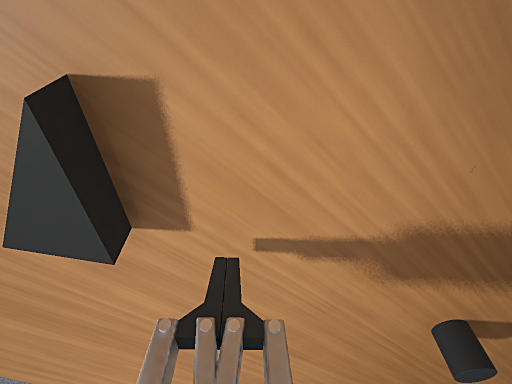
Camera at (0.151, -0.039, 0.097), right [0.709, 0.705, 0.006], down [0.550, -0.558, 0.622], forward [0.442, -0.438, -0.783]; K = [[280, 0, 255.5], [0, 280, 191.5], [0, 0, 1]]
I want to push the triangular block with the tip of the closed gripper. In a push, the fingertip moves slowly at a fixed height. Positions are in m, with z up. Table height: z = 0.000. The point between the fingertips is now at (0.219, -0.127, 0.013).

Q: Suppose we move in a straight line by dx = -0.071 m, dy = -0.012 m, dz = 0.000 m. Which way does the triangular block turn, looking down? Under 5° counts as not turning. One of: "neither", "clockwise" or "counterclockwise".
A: neither
